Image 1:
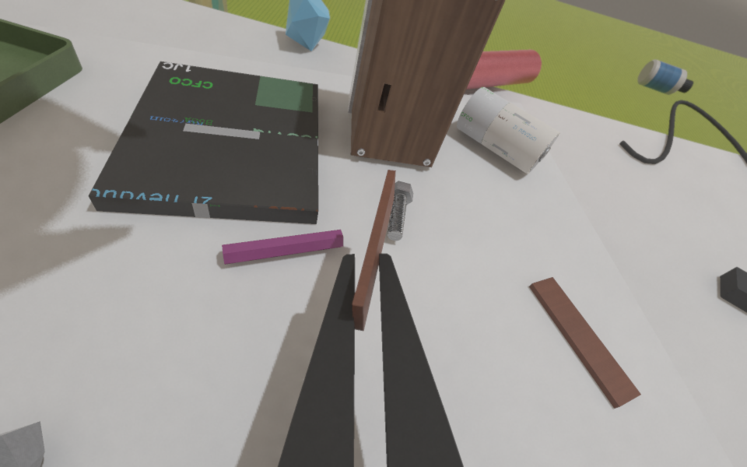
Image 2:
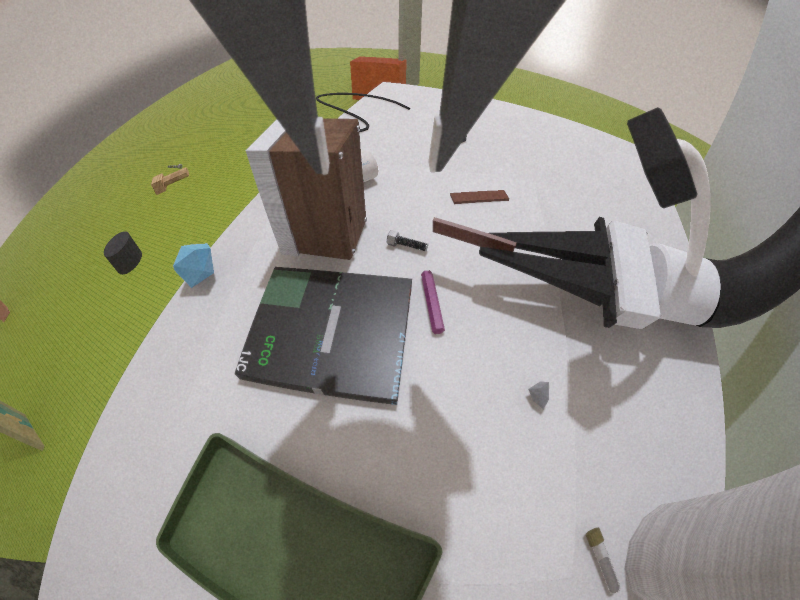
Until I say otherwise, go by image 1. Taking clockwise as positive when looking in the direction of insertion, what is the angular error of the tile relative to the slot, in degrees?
-12°

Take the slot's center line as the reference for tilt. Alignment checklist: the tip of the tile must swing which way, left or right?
left

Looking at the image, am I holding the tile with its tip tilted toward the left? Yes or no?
No

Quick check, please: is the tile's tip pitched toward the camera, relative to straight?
No

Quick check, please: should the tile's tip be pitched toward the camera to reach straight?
Yes

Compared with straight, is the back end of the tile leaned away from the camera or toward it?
Toward the camera
